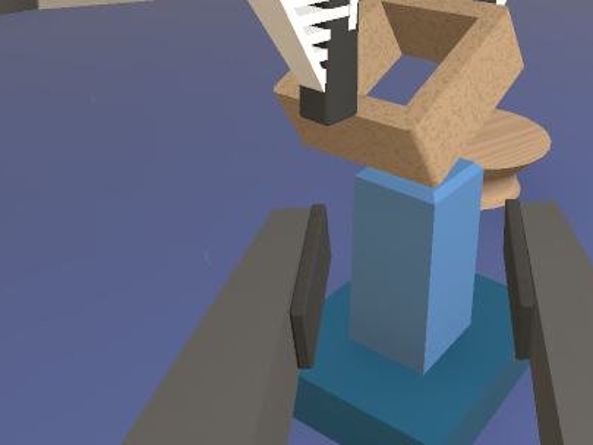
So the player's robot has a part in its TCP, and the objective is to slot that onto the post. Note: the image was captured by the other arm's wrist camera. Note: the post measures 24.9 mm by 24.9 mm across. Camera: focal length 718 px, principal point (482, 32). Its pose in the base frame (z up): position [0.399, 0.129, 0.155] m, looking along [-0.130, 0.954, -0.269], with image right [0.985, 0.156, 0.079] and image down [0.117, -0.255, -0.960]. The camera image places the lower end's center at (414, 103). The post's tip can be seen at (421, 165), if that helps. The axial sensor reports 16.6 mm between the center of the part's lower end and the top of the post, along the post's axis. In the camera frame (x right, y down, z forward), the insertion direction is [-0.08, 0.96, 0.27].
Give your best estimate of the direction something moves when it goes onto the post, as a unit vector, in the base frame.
[0.00, 0.00, -1.00]
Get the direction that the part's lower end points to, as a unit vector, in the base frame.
[0.25, 0.41, -0.88]
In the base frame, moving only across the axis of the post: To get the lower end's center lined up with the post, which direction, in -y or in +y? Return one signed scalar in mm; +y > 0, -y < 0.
-1
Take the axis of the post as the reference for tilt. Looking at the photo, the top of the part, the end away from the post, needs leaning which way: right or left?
right
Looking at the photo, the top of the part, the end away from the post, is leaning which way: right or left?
left
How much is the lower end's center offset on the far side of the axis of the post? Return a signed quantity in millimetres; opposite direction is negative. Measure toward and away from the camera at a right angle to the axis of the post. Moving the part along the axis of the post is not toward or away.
2
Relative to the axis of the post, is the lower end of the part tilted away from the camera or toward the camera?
away
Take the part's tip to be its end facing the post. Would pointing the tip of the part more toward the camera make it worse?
No
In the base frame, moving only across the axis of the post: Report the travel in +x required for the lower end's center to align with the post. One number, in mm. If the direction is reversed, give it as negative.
3
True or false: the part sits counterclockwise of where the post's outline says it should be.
False.
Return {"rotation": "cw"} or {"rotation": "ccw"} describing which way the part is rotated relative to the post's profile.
{"rotation": "cw"}
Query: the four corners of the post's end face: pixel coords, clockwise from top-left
(365, 168), (411, 141), (474, 162), (433, 191)
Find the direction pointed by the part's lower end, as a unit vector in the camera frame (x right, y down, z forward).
[0.24, 0.77, 0.59]
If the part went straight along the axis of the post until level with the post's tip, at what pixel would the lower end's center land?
(411, 161)
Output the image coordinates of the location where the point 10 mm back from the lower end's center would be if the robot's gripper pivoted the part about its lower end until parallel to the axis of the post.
(416, 67)
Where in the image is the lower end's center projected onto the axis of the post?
(424, 106)
